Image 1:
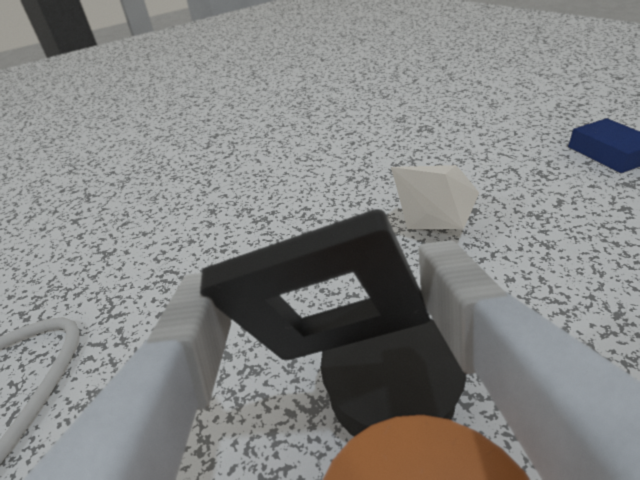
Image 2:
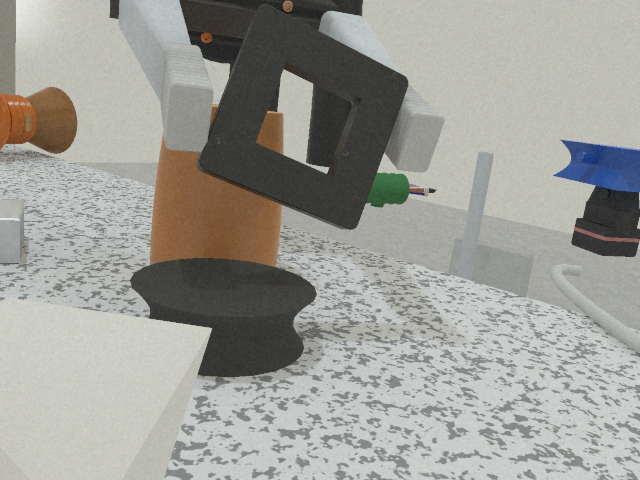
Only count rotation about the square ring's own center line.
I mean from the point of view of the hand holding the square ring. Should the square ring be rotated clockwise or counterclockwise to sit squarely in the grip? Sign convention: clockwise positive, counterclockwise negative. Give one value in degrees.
18
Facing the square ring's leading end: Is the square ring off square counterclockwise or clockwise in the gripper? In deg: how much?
Clockwise, 18 deg
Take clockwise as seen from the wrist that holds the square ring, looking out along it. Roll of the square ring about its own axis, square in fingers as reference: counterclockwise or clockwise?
Counterclockwise
